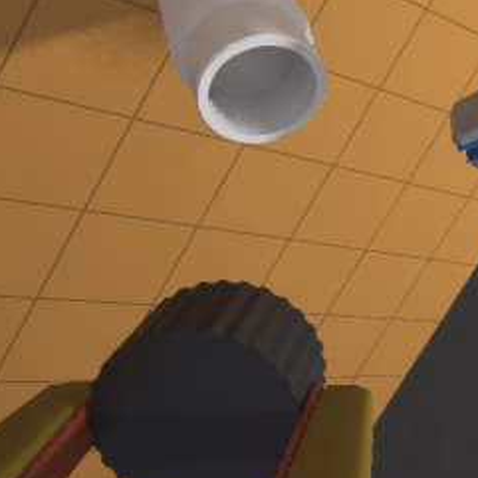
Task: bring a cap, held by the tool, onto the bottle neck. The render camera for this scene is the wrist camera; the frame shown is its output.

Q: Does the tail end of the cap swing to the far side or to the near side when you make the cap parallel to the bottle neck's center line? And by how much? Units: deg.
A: Far side, 21°
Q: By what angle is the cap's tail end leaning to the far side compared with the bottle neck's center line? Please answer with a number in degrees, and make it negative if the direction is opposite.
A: -21
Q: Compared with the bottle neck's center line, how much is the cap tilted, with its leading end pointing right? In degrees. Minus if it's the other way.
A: +27
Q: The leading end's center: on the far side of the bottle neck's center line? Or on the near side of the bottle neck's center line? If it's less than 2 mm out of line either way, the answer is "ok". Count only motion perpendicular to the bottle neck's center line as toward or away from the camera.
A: Far side
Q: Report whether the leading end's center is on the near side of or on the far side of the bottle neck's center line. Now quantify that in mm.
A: Far side, 21.1 mm
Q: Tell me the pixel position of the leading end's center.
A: (231, 364)
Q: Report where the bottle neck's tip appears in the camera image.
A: (264, 91)
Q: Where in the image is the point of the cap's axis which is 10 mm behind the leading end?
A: (200, 414)
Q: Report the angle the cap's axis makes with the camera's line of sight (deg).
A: 42°
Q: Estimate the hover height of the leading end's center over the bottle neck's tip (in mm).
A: 38.8 mm
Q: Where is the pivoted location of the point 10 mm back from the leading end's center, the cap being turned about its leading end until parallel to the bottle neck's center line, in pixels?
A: (244, 421)
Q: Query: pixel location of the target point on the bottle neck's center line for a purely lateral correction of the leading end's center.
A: (321, 219)
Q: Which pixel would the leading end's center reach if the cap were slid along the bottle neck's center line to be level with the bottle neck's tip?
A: (197, 207)
